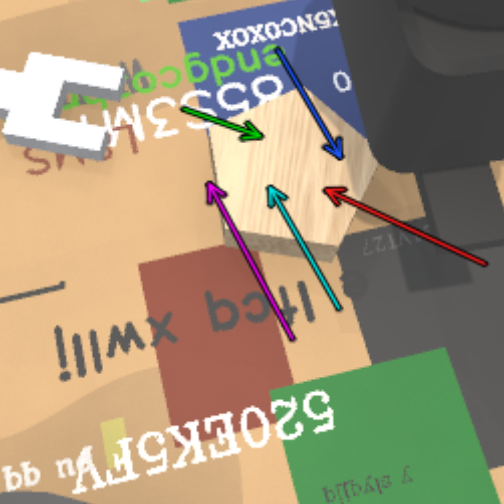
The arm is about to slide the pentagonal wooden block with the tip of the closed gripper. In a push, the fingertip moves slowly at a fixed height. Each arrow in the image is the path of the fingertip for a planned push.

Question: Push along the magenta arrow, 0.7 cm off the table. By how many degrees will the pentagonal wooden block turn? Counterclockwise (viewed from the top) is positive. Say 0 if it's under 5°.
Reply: -41
